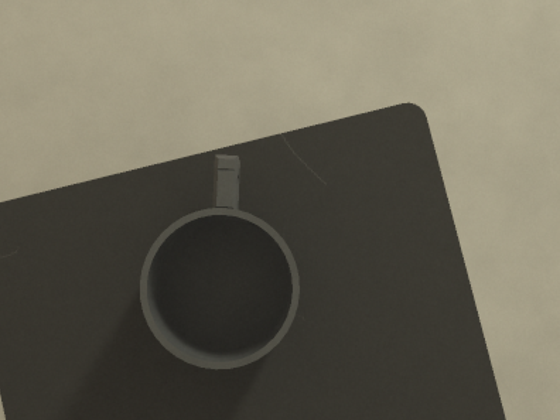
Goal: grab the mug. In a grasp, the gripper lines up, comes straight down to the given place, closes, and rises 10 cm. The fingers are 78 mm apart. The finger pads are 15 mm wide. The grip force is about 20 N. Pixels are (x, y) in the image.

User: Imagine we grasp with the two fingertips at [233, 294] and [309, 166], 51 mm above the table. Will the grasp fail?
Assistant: No
